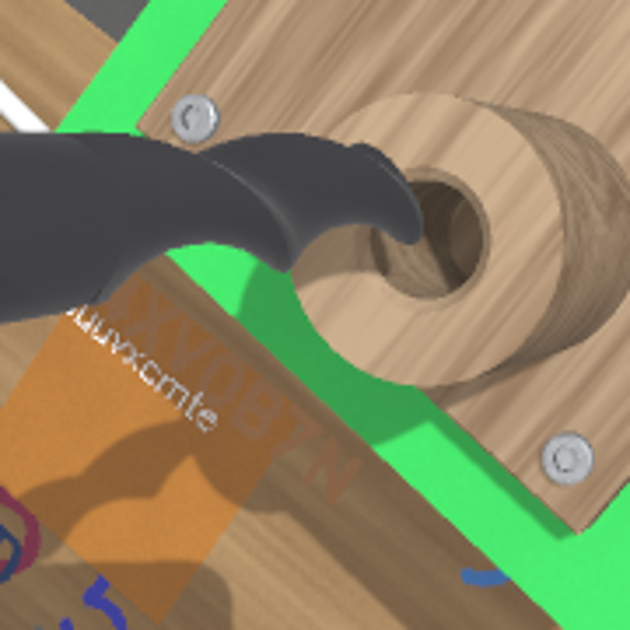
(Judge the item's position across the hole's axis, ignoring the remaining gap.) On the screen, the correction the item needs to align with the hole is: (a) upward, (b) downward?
(b) downward

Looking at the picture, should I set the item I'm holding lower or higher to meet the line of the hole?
lower

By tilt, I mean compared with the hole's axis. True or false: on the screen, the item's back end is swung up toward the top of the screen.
False
